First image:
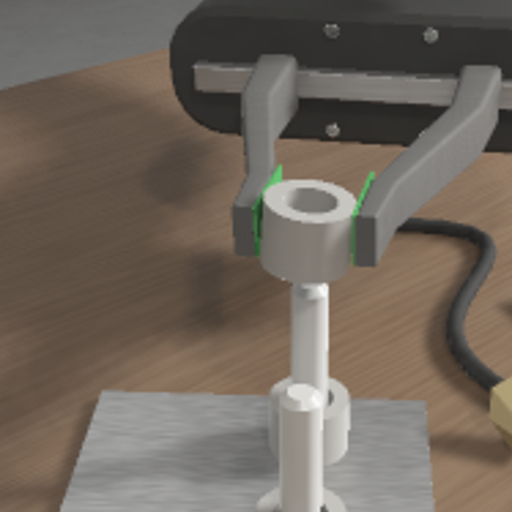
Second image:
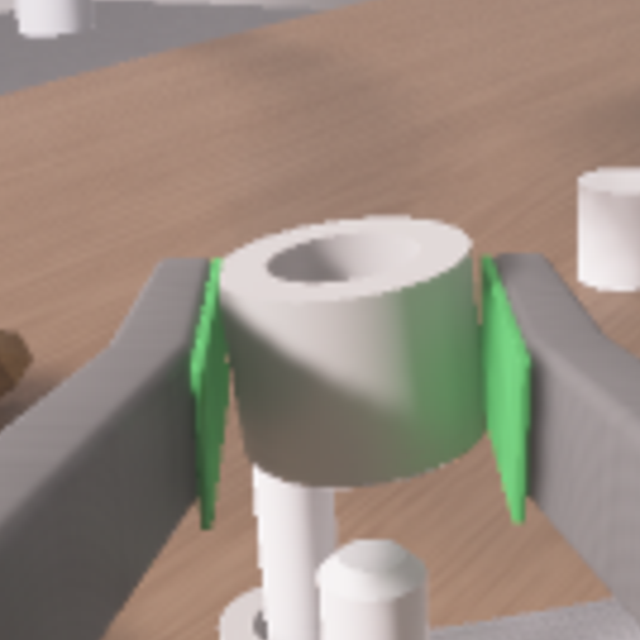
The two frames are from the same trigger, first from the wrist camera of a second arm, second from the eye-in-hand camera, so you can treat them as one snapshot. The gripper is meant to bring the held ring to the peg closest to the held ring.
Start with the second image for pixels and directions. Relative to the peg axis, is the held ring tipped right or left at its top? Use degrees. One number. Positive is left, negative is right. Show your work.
Bottom at [366, 432]
10 mm back along its center line: [353, 338]
If it were straight, that would be at [361, 337]
The difference has a component of 8.7 px left
At about 10.47 px/mm, that's 8.7 / 10.47 = 0.8 mm
Its top leans asin(0.8 / 10) = 5° that way, so its bottom points right
Answer: +5
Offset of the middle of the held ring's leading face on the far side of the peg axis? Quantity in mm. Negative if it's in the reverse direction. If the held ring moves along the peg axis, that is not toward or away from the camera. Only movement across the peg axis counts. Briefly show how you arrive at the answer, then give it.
The second image: bottom at [366, 432], peg at [371, 555]
The first image: bottom at [304, 261], peg at [310, 283]
Let g be the gap along the axis, d the offset away from the second image's camera, and s the offset to the right in the second image
s ≈ 0.1 mm
In the second image it looks 12.0 mm out along the axis: 0.87 g + 0.49 d = 12.0
In the first image it looks 5.7 mm out along the axis: 0.87 g - 0.49 d + 0.11 s = 5.7
Solving: g = 10.2 mm, d = 6.4 mm
Answer: +6.4
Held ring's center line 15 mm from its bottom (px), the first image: [309, 211]
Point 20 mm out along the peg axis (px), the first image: [310, 218]
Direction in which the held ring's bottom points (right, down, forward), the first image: [-0.10, 0.80, 0.59]
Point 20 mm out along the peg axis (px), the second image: [362, 364]
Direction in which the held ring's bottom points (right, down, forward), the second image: [0.11, 0.95, 0.28]
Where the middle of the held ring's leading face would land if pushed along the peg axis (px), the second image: [370, 523]
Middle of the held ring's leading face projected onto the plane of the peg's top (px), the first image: [304, 294]
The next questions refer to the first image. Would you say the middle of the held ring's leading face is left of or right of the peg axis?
Left
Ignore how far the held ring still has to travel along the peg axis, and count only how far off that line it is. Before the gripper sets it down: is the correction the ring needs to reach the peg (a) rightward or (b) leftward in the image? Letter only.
a
